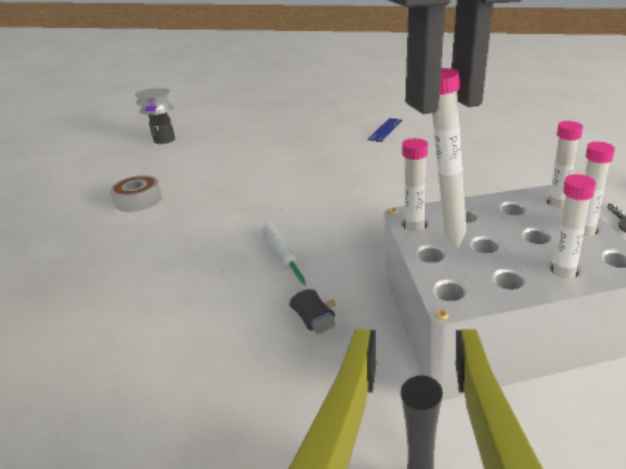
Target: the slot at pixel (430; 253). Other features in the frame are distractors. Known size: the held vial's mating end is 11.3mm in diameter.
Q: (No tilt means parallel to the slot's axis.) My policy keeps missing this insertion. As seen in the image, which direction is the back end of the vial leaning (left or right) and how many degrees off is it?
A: Left, 6 degrees

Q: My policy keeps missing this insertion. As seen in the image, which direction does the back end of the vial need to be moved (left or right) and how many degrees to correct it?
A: Right, 6 degrees

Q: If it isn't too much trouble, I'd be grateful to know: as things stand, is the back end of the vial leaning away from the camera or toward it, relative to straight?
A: Toward

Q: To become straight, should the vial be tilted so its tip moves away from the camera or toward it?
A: It should be tilted so its tip moves toward the camera.

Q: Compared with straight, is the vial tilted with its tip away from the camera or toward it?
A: It's tilted with its tip away from the camera.

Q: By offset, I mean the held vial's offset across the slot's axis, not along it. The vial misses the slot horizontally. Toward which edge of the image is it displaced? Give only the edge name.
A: right

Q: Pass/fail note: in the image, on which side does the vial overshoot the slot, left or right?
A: Right

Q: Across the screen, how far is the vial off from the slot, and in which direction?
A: 13.2 mm to the right

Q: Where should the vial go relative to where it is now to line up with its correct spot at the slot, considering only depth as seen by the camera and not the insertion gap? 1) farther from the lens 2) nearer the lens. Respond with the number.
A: 1

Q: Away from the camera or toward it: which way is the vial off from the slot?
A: toward

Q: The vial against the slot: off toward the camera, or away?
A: toward the camera
